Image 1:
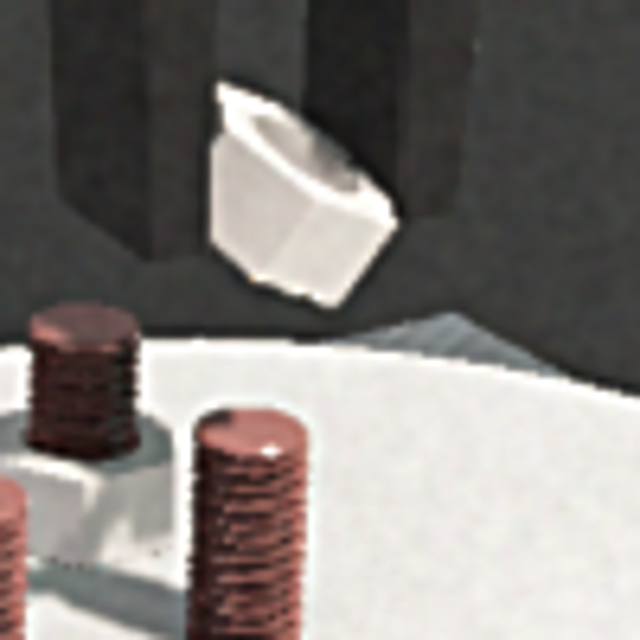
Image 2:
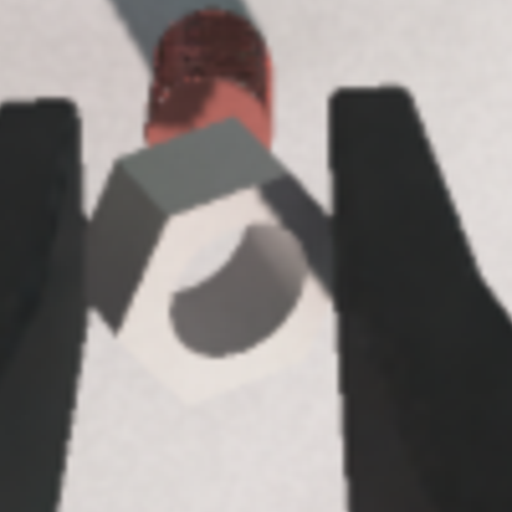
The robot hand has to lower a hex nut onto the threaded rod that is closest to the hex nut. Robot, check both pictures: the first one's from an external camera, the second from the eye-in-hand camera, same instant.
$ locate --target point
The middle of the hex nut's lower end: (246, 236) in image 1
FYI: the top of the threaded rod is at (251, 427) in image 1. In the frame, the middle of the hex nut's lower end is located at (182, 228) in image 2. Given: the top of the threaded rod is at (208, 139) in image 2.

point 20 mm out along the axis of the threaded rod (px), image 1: (262, 144)
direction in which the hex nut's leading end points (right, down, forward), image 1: [-0.52, 0.80, 0.30]
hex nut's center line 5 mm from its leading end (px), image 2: (223, 273)
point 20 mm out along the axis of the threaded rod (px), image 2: (201, 255)
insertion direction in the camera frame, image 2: [-0.02, -0.23, 0.97]
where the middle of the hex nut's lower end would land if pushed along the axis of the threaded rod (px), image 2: (188, 149)
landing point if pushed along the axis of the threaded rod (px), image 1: (239, 433)
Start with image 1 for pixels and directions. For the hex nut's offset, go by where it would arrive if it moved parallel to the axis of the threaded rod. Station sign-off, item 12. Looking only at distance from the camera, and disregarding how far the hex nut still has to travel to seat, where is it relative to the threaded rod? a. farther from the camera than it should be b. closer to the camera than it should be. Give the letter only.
b
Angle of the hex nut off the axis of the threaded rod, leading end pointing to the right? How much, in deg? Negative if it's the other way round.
-32
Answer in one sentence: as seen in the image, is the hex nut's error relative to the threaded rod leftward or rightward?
Its error is leftward.
